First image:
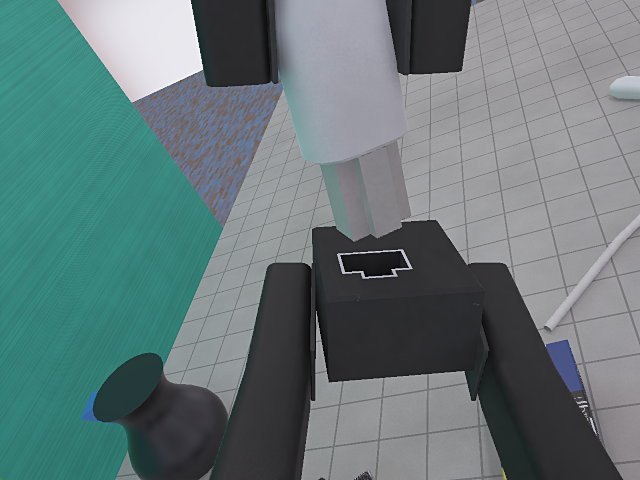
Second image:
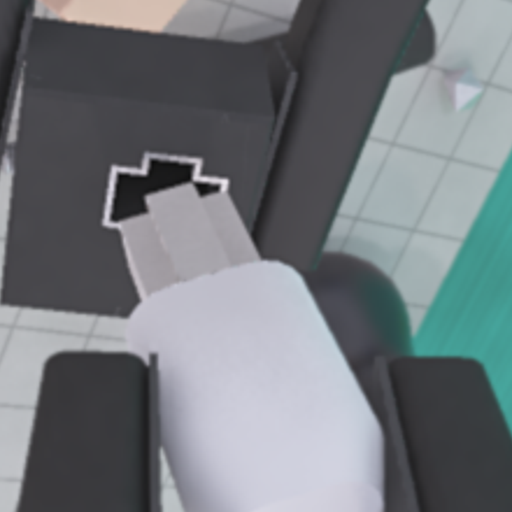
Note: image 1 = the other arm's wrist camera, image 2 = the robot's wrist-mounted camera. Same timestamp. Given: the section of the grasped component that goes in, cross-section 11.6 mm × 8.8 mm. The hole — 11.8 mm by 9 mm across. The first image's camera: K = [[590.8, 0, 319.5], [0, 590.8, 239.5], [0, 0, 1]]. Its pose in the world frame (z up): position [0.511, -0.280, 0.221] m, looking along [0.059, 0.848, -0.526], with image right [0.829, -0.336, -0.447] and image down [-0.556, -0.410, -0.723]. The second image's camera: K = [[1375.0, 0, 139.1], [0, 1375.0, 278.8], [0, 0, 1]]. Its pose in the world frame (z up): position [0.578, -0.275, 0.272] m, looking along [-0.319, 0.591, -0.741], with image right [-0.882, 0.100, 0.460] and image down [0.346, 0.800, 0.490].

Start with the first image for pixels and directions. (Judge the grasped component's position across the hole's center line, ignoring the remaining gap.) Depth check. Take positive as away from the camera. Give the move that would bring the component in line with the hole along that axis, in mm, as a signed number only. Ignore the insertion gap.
+2.8
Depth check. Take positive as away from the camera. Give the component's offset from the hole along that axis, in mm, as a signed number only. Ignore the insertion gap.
-2.8
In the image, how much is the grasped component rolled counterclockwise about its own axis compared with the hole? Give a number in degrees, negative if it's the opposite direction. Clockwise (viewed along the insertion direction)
+19
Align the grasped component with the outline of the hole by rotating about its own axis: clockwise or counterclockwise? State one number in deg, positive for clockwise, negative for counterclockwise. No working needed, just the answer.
+19
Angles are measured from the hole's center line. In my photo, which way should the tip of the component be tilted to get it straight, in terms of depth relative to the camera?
Toward the camera
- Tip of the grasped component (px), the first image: (373, 223)
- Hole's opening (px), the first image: (373, 261)
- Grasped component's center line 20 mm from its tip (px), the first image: (349, 115)
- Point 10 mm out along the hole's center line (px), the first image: (374, 212)
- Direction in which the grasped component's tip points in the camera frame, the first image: [0.24, 0.86, 0.45]
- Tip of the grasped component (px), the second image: (177, 229)
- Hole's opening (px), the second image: (164, 202)
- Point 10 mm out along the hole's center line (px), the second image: (167, 254)
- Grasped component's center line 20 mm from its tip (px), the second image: (230, 351)
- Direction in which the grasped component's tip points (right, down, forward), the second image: [-0.23, -0.60, 0.77]
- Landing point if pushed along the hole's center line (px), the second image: (174, 183)
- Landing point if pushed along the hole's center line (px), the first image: (373, 268)
